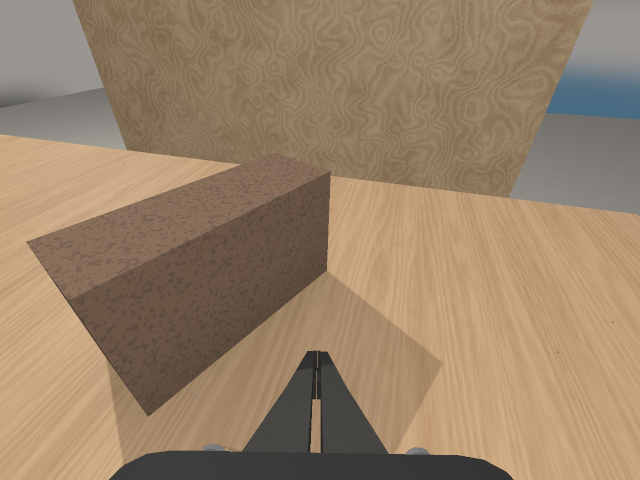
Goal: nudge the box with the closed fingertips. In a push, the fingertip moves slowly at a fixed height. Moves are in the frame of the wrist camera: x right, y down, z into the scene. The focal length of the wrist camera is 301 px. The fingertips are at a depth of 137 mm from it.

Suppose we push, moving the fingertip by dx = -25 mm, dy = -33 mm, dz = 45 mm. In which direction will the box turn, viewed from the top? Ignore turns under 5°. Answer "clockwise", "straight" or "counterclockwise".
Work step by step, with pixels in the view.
The push goes from [317, 358] to [276, 274].
In the view, it goes mostly up.
The center of mass is at [223, 260]. Projected to the push's height, it's at [230, 294].
The push's line passes right of the center of mass.
Pushing up, right of the center of mass, turns it counterclockwise.
Answer: counterclockwise
